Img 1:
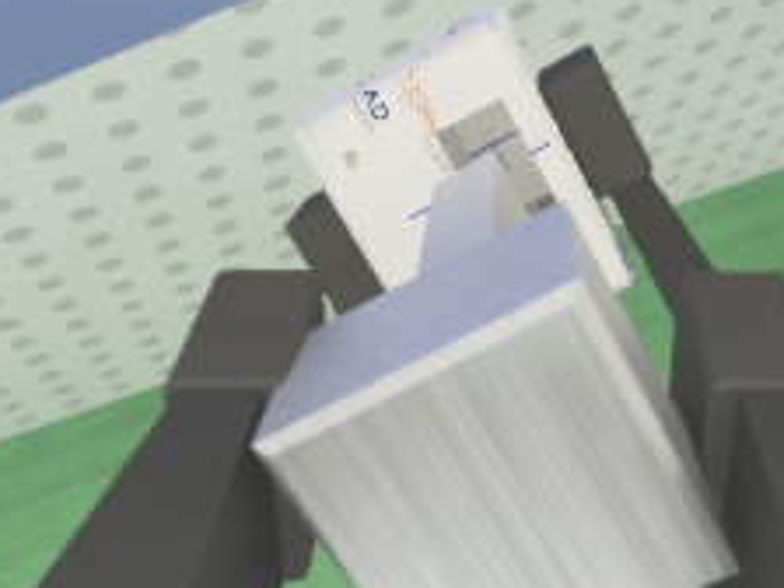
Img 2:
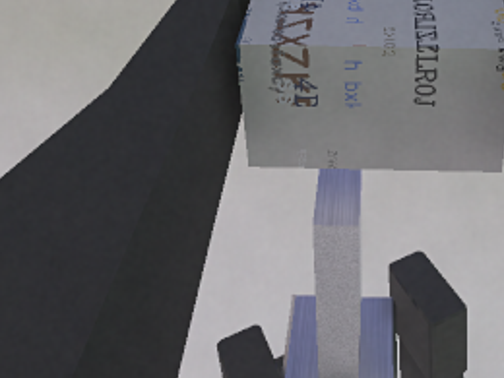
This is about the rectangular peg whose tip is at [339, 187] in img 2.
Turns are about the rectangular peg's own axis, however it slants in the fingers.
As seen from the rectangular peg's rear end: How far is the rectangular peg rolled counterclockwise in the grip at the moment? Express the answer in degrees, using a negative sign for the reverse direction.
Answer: 29
